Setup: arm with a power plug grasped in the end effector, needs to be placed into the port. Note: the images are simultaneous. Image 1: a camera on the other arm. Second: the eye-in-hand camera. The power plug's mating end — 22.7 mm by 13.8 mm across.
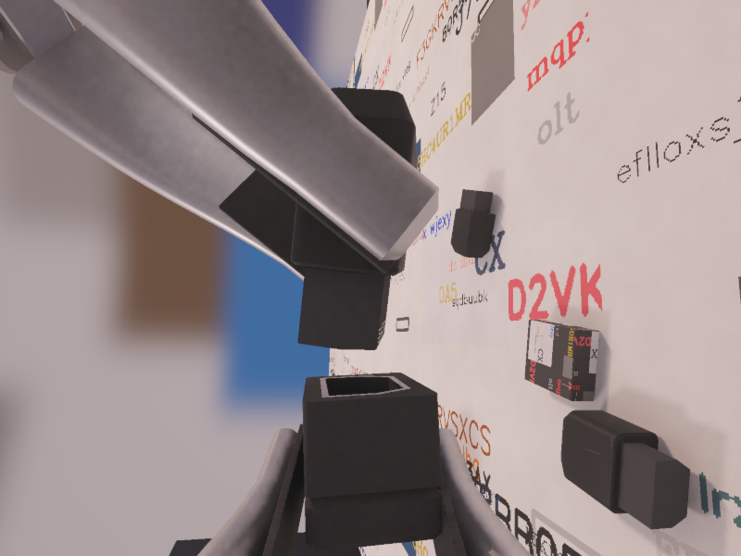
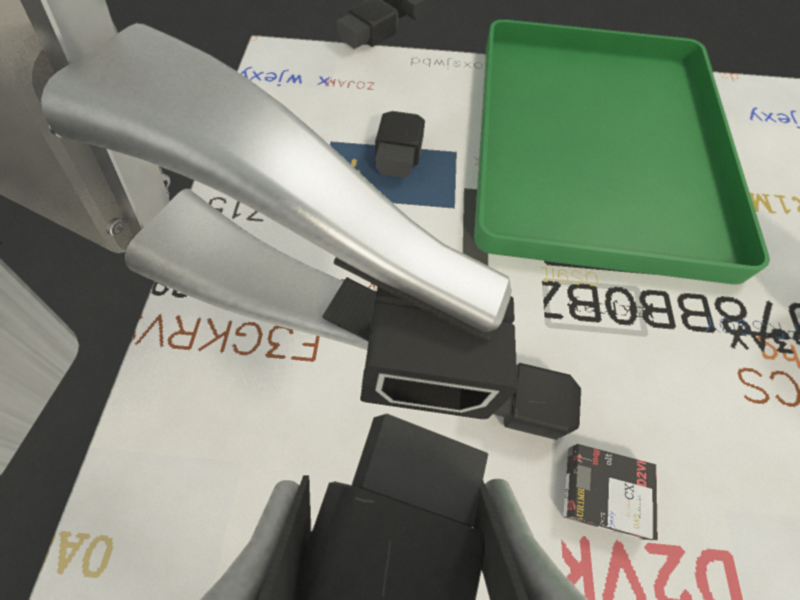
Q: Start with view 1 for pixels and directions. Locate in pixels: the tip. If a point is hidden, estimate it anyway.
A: [347, 337]

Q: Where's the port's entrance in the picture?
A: [361, 384]

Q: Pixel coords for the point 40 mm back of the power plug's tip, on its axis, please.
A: [368, 136]

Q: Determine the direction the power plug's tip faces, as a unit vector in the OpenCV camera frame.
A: [-0.11, 0.99, 0.07]

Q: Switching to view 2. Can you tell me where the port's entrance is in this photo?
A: [432, 395]

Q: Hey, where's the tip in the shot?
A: [425, 434]

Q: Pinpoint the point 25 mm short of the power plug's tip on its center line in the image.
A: [388, 567]

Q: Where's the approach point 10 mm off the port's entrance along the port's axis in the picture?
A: [429, 440]

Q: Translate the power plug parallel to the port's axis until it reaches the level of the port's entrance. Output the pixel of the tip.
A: [428, 390]

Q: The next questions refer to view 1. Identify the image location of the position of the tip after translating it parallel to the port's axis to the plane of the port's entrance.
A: [348, 386]

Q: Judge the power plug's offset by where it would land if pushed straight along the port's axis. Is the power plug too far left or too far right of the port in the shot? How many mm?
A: Left, 2.6 mm

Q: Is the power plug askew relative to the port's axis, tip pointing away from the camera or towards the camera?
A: Away

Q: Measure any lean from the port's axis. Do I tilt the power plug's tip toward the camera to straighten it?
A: Yes.

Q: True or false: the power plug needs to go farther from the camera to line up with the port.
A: True

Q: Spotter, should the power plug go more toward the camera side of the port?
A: No

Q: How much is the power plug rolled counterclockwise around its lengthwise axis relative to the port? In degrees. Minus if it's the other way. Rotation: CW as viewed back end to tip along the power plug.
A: -14.6

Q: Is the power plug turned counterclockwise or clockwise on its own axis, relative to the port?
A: Clockwise

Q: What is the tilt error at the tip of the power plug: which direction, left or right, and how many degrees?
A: Left, 8.1°

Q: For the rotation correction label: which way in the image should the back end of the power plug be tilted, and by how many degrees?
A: Left, 8.1°
